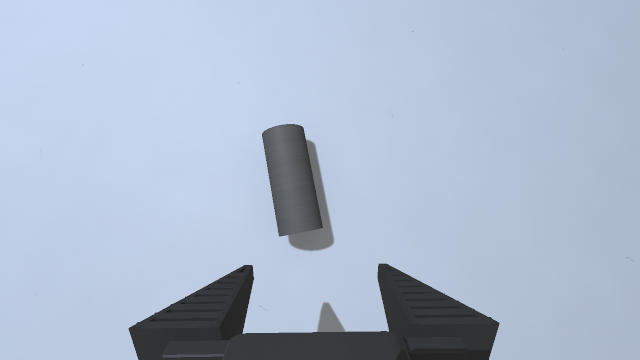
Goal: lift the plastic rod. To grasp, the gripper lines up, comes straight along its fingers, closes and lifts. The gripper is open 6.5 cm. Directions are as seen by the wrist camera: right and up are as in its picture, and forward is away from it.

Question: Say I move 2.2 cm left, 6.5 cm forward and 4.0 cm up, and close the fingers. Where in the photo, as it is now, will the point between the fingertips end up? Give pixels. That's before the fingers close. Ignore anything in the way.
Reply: [288, 189]

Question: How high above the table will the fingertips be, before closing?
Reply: 3.5 cm

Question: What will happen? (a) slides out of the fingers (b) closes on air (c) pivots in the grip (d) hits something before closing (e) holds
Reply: a
